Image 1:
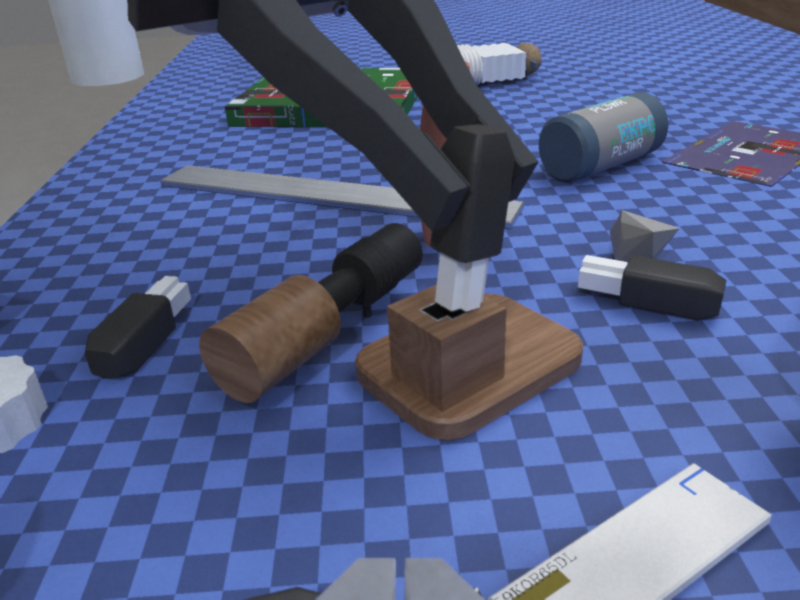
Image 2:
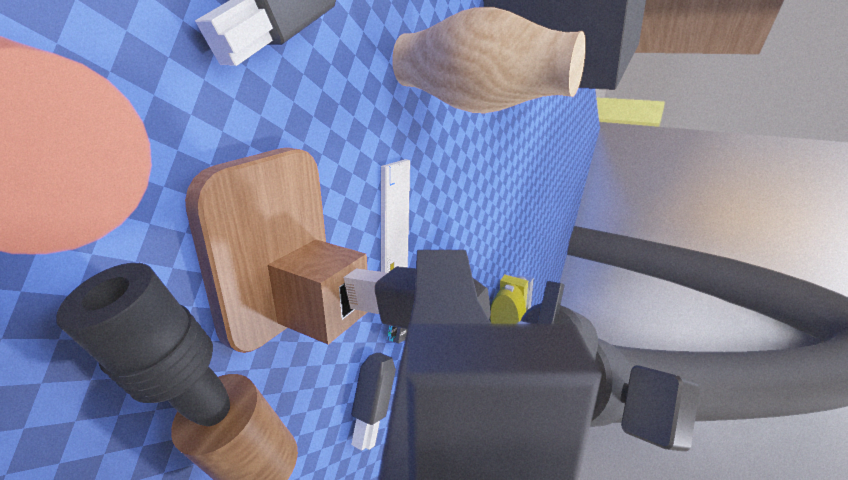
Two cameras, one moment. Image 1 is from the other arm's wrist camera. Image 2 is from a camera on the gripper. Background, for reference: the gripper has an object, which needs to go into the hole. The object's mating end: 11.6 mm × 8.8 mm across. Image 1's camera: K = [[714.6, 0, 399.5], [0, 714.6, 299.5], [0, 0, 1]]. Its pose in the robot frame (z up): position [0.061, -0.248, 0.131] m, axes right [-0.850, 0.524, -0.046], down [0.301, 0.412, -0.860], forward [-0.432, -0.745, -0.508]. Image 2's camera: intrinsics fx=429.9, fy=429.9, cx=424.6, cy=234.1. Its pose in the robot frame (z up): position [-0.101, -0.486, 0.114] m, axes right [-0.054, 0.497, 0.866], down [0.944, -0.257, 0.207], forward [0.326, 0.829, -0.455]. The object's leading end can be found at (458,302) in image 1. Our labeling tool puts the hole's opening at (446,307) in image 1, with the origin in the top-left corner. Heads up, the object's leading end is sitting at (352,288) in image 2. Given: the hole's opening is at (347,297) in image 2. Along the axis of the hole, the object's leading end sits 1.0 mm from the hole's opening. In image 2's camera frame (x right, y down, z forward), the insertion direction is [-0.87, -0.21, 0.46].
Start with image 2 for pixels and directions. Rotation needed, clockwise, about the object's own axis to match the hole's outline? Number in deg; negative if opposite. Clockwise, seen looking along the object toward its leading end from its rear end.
0
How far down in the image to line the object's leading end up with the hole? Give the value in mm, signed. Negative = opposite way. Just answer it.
3.5
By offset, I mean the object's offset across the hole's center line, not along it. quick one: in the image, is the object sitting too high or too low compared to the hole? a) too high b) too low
a
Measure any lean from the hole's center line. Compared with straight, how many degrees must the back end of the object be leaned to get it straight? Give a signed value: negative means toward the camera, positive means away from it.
+6°
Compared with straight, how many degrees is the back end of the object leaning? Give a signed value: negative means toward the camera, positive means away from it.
-6°
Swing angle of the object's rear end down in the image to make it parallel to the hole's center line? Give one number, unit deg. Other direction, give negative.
7
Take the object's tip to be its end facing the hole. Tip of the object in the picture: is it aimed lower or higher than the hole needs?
lower
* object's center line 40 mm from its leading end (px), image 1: (477,156)
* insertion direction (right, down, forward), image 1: [0.05, 0.86, 0.51]
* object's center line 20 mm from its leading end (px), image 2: (402,296)
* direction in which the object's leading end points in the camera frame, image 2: [-0.85, -0.06, 0.52]
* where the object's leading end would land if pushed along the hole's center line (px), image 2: (350,287)
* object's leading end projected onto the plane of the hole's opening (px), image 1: (458,305)
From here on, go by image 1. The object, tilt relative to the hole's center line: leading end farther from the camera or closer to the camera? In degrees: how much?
closer, 6°
